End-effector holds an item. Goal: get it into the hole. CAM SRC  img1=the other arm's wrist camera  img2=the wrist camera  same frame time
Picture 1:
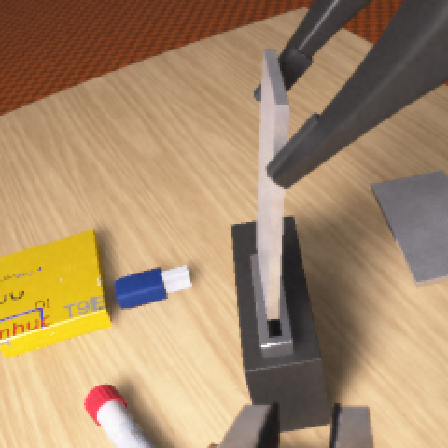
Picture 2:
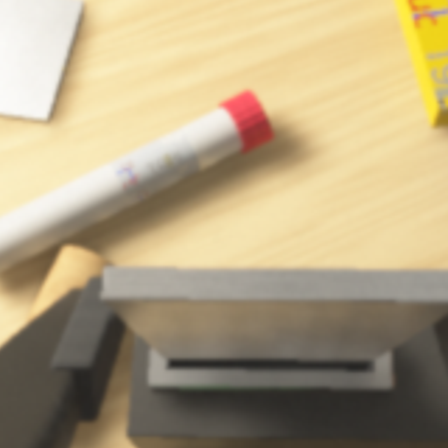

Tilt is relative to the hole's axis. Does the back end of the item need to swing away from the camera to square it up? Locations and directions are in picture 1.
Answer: No
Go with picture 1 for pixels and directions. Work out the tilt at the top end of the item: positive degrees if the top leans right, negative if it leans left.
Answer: +9°
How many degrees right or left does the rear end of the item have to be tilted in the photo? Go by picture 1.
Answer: 9° left.
